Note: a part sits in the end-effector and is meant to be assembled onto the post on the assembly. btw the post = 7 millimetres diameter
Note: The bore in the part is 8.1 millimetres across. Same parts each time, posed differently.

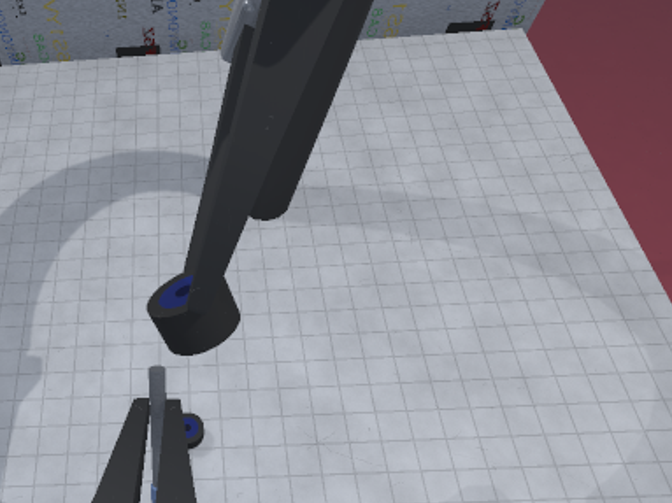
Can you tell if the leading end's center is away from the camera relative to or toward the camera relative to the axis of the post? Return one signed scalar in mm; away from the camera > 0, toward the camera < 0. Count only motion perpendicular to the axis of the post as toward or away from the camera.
19.0
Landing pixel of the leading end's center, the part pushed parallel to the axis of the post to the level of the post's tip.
(203, 352)

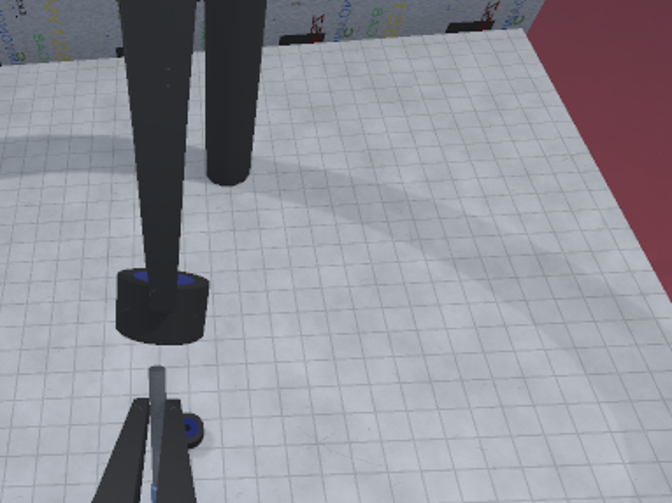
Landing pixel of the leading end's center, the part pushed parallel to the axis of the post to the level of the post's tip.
(160, 368)

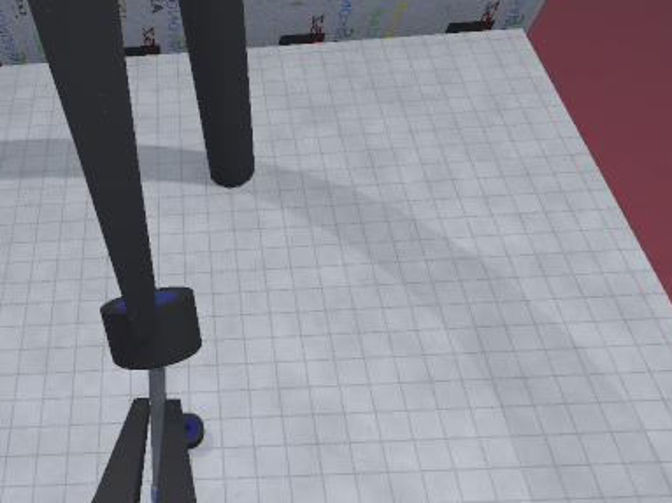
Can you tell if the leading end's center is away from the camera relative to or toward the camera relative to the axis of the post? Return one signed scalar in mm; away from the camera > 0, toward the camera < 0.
-7.9
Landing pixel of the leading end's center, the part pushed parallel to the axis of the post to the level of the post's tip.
(158, 376)

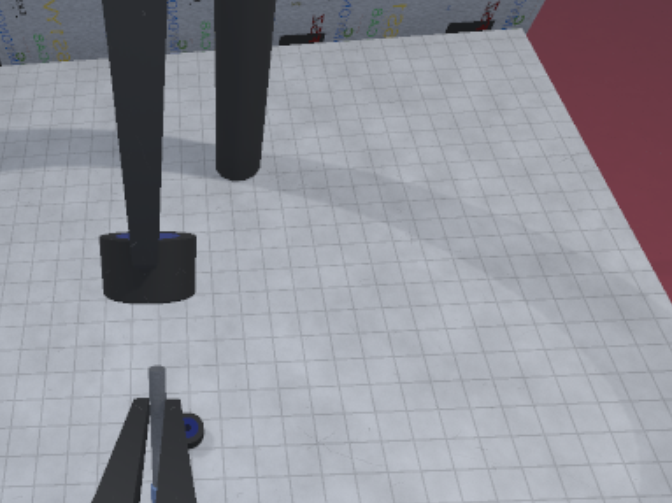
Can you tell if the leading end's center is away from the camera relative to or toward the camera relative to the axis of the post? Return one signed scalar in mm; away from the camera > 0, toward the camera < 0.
-0.1
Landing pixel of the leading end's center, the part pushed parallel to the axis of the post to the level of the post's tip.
(152, 368)
